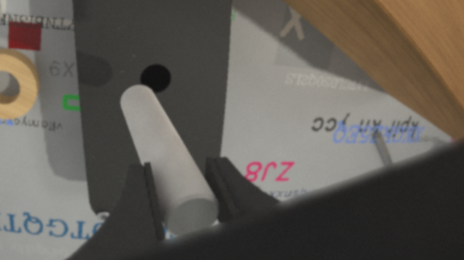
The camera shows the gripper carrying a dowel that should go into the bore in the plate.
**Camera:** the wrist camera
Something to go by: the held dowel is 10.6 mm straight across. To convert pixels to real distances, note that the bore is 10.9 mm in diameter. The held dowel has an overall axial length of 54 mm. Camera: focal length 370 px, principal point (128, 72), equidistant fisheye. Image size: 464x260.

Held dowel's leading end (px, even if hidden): (137, 100)
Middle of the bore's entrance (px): (155, 78)
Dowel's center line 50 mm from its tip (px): (187, 205)
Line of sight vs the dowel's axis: 26°
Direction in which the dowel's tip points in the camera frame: [-0.16, -0.32, 0.93]
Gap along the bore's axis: 16.4 mm
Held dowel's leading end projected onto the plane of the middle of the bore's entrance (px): (133, 81)
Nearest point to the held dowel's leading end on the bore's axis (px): (162, 97)
